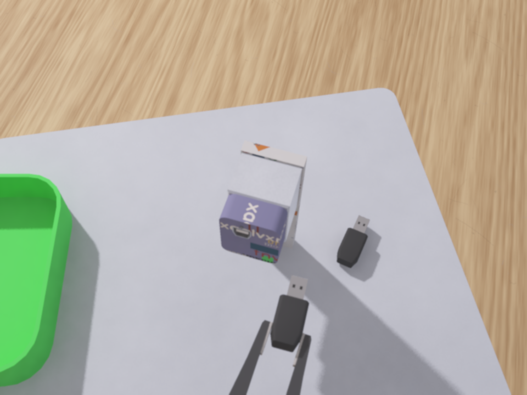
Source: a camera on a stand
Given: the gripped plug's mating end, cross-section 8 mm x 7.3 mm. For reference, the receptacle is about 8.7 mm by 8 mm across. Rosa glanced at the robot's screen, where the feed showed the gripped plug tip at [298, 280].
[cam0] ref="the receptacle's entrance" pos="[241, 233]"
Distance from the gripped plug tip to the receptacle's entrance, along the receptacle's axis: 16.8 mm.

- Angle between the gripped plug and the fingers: 15 degrees
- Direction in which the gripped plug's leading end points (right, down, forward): [0.24, -0.75, 0.61]
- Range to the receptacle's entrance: 29.8 cm
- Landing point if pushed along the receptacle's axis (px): [307, 250]
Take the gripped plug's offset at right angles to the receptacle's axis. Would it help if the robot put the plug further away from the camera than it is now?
Yes
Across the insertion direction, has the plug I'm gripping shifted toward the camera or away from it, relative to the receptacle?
It has shifted toward the camera.
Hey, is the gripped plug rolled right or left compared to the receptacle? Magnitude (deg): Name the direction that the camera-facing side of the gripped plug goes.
Can't tell exactly from this view: somewhere between 4 degrees left and 25 degrees right. A closer look or another angle would help.
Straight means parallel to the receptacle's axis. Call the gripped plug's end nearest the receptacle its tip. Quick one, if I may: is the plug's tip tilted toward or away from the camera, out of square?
Away
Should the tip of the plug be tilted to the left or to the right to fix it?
The tip should be tilted to the right.
